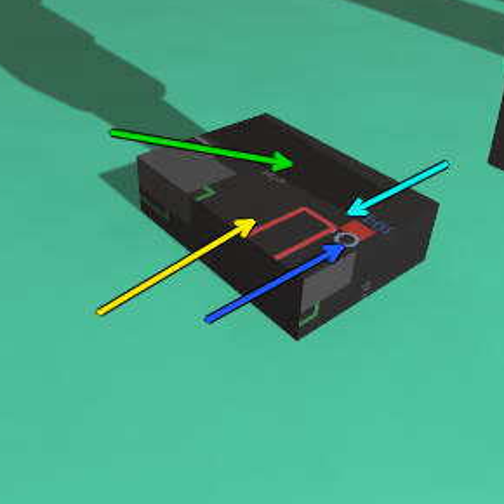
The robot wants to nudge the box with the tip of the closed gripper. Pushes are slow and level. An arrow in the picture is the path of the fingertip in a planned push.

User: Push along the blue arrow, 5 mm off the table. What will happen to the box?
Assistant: It slides, and turns counterclockwise by about 45° (seen from above).
